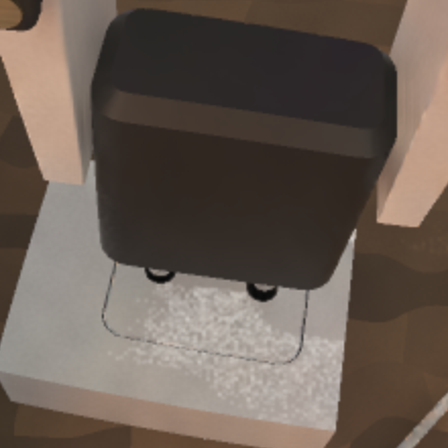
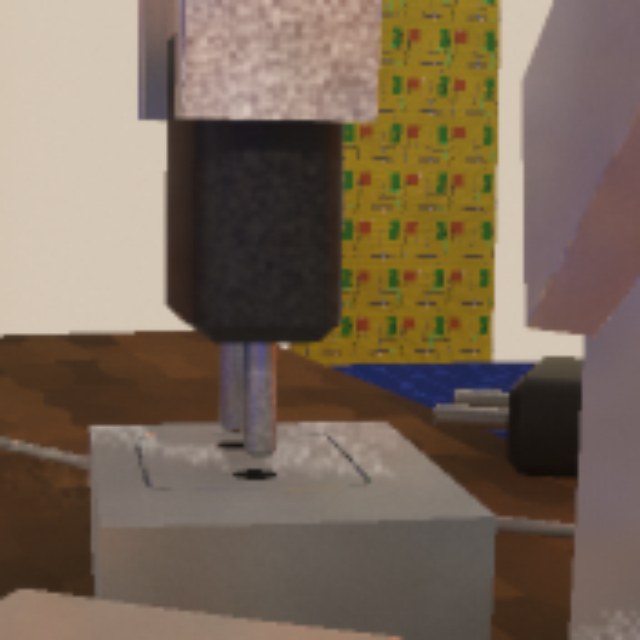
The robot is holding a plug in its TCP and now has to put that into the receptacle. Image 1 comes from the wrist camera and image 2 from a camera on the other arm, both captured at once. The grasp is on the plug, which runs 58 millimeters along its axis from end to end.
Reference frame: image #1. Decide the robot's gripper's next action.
Turn the plug 3 degrees clockwise, as seen from its upper end. Then guide it straight in.
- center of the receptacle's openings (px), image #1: (211, 278)
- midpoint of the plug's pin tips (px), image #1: (212, 273)
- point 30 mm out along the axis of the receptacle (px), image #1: (221, 192)
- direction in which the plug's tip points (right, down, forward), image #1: [-0.17, 0.51, 0.84]
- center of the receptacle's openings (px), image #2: (245, 459)
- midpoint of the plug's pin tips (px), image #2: (247, 441)
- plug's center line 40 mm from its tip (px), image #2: (249, 147)
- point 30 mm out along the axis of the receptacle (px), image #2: (247, 240)
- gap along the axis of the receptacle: 2 mm
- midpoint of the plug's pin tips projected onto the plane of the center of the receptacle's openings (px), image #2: (247, 459)
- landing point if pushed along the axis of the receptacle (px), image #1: (211, 279)
